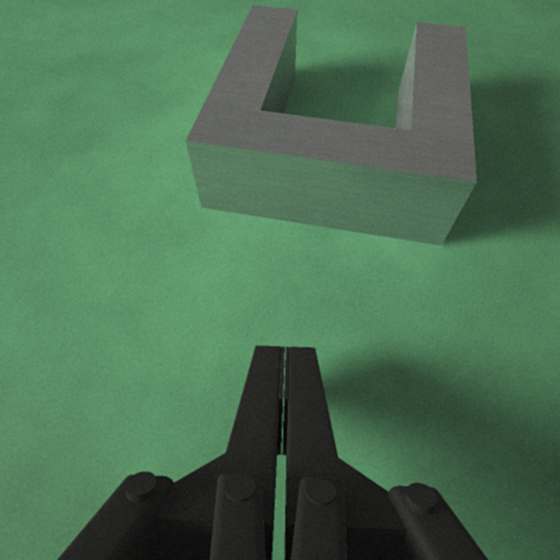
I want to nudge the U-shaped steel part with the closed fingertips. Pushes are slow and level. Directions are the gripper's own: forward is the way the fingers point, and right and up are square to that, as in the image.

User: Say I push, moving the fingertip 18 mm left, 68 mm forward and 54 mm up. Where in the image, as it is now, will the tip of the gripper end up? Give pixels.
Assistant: [245, 153]

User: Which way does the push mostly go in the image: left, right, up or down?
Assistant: up

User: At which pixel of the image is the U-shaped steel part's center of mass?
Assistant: [335, 126]

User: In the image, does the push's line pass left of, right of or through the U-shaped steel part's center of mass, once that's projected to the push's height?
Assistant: Left of it

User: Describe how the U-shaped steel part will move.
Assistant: It slides, and turns clockwise by about 20° (seen from above).

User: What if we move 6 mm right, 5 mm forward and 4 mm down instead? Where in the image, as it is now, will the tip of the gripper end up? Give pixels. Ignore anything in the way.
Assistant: [305, 375]

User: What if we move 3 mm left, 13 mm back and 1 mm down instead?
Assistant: [273, 401]
